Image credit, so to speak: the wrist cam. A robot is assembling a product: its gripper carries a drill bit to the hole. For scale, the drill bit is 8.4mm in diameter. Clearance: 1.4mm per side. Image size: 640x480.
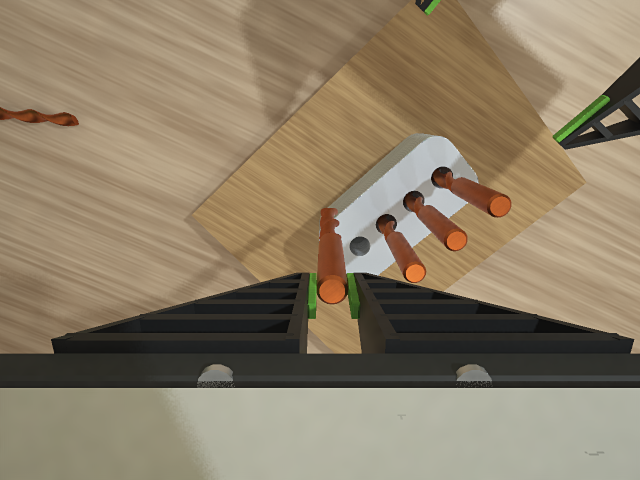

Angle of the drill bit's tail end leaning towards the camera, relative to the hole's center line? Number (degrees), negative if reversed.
0.1

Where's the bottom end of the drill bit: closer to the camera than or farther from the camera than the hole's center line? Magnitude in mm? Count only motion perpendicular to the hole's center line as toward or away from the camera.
closer, 25.6 mm

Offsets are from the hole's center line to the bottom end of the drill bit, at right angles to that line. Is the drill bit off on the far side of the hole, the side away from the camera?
No

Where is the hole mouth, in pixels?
[359, 246]

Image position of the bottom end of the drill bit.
[329, 211]

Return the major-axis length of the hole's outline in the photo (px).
21 px

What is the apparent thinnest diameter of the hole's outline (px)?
19 px

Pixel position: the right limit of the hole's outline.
[370, 244]

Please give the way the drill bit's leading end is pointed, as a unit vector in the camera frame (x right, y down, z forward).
[0.01, -0.30, 0.95]

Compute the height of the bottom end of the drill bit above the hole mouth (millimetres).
15.2 mm

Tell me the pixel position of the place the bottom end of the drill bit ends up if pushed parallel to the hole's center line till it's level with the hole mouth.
[328, 204]
